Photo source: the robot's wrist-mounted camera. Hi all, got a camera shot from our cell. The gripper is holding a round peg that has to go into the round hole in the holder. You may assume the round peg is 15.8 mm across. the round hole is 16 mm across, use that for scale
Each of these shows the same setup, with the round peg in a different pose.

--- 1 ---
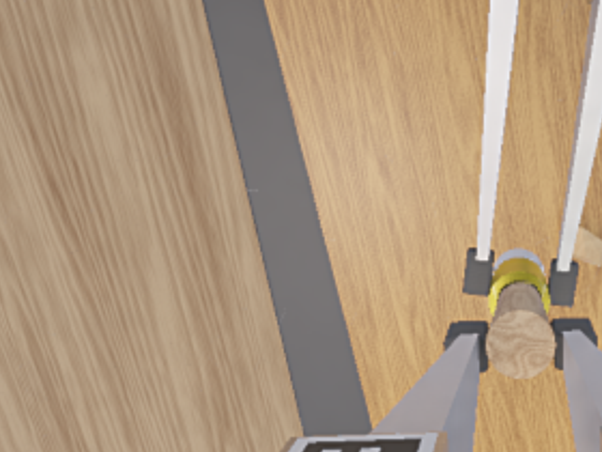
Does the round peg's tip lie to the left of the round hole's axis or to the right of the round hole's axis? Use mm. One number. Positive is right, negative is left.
0.1

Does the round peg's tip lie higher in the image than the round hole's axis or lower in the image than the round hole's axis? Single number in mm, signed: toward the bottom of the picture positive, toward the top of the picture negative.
-0.1

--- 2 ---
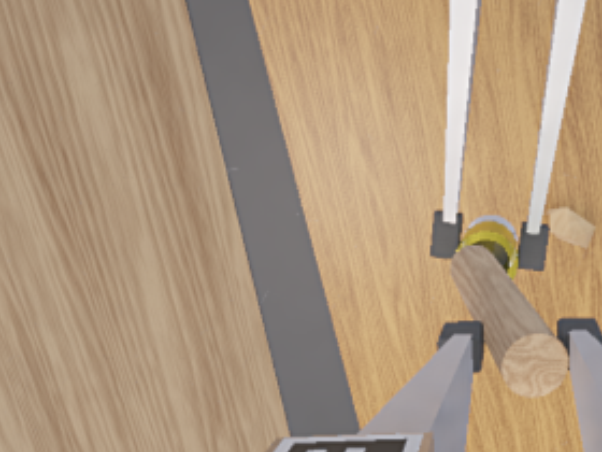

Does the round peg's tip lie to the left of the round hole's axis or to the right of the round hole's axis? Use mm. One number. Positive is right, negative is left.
-4.3

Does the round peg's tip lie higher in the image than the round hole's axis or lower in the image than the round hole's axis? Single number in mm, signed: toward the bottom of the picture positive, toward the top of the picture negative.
0.8

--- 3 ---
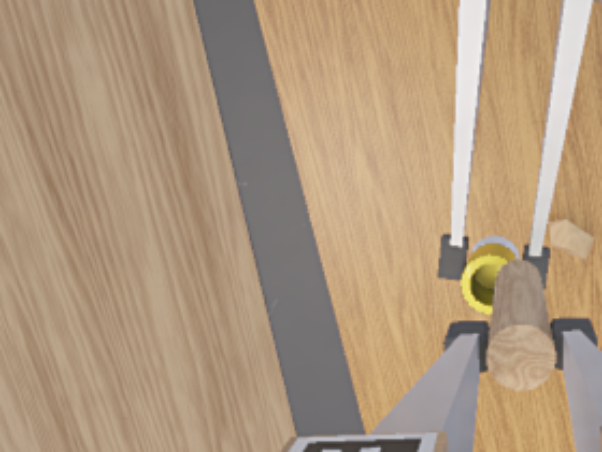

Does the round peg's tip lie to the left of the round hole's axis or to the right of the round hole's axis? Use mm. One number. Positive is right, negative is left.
10.0

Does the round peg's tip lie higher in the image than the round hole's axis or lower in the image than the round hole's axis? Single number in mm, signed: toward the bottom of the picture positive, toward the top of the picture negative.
-4.2

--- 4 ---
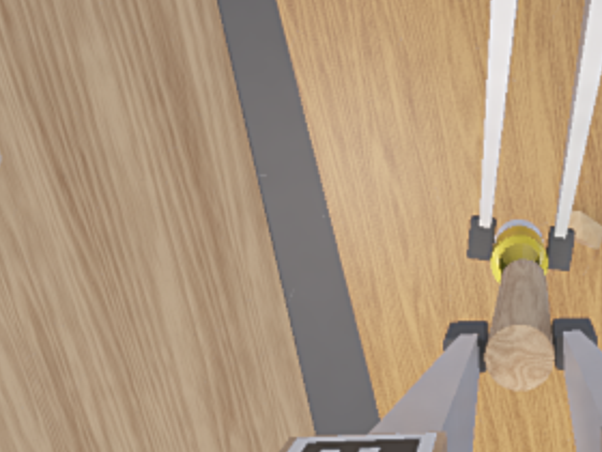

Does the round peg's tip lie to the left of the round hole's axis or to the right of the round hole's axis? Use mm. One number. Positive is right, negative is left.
1.1

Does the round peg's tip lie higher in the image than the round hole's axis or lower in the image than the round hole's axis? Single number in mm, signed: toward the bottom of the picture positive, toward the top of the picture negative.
1.3

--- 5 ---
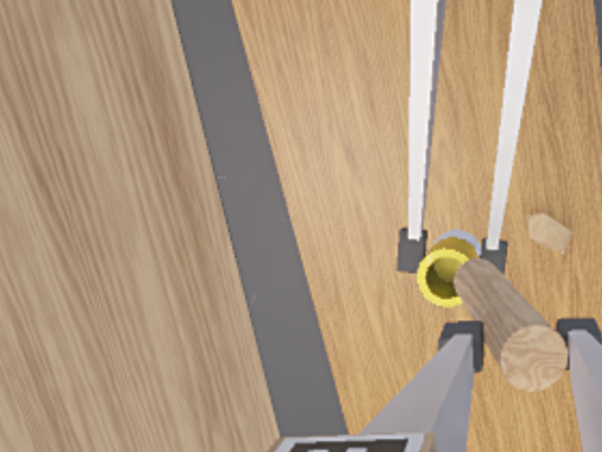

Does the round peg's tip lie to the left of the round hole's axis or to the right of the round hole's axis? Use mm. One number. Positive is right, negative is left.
12.5

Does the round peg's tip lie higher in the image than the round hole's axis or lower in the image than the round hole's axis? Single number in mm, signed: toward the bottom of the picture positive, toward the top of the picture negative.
-3.4

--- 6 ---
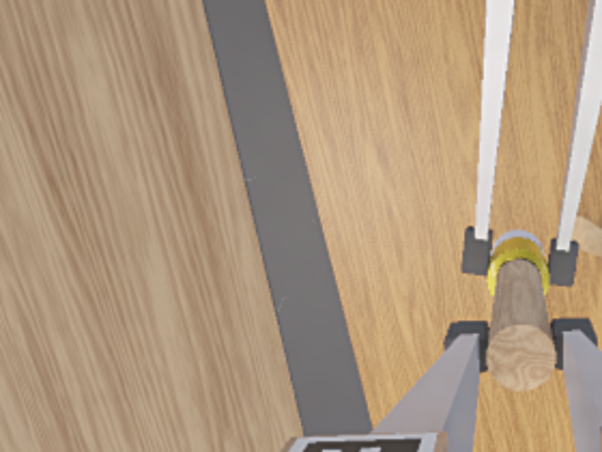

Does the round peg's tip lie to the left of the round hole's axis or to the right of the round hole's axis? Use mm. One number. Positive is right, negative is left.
0.0

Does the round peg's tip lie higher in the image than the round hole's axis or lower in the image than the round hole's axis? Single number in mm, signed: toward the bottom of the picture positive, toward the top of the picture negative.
0.0

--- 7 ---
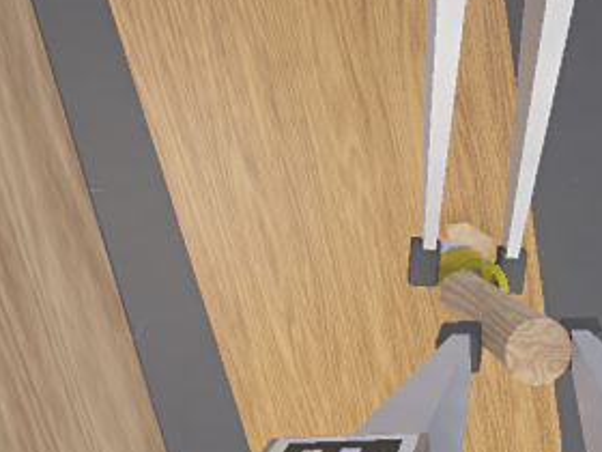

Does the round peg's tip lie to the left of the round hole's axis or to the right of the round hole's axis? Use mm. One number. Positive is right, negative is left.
-5.4

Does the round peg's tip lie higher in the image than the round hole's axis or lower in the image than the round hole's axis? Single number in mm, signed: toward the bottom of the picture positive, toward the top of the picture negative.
1.0

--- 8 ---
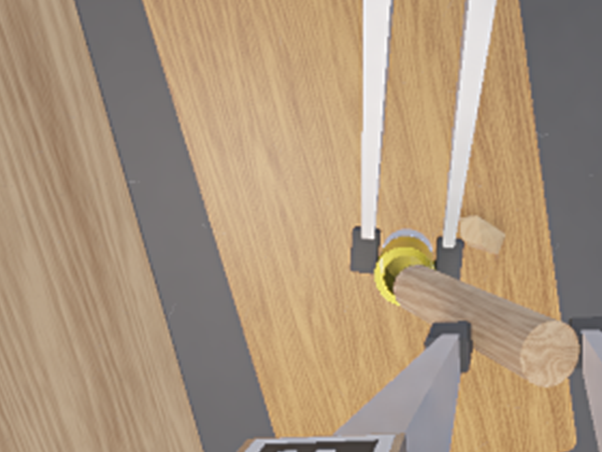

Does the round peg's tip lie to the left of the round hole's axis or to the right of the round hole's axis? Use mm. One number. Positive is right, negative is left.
4.1

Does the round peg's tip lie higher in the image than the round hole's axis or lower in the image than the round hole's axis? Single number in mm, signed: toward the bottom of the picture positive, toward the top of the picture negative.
-0.7
